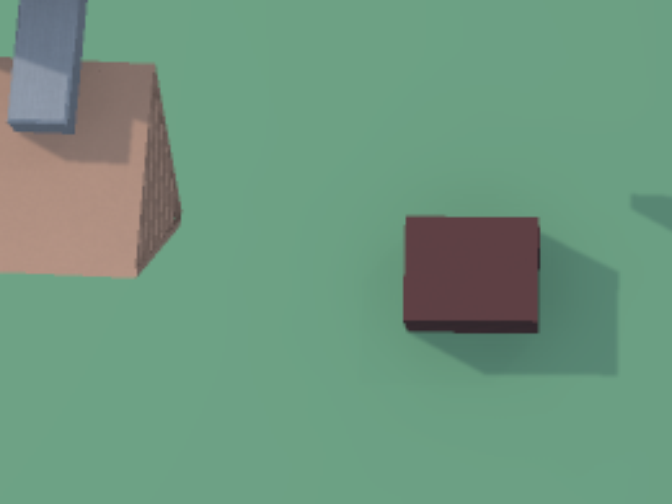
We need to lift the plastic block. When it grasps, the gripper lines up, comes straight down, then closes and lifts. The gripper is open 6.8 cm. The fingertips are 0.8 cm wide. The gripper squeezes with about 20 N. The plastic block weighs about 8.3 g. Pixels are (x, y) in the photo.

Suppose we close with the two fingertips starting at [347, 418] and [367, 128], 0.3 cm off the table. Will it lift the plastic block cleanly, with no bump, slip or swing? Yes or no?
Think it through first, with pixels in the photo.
Way in: clear.
Between the pads: nothing. They close 0.7 cm to the side of it.
Answer: No
